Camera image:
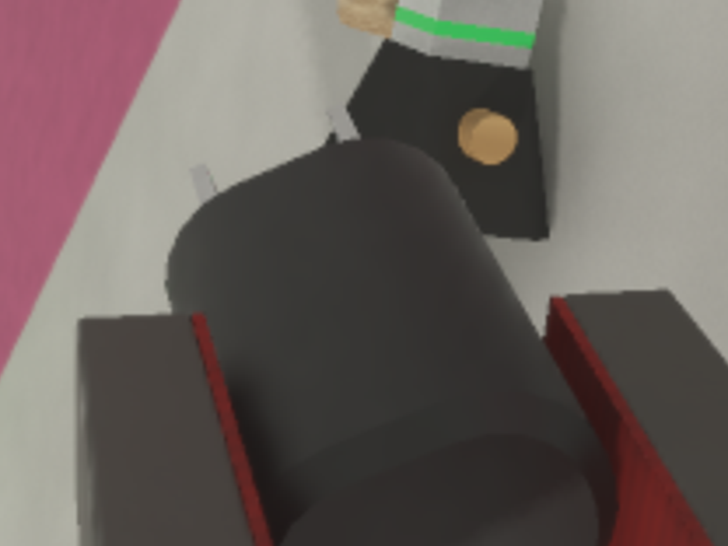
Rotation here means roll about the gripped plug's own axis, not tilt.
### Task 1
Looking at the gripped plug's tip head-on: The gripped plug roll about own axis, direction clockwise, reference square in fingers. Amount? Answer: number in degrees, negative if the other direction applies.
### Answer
24

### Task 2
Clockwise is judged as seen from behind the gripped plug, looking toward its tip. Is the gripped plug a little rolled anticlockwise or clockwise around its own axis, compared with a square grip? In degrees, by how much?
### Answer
24 degrees anticlockwise

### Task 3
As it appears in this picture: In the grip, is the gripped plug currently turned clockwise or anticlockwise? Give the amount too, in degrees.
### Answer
24 degrees anticlockwise

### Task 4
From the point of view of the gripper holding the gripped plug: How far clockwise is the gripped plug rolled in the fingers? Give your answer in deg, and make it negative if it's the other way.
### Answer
-24
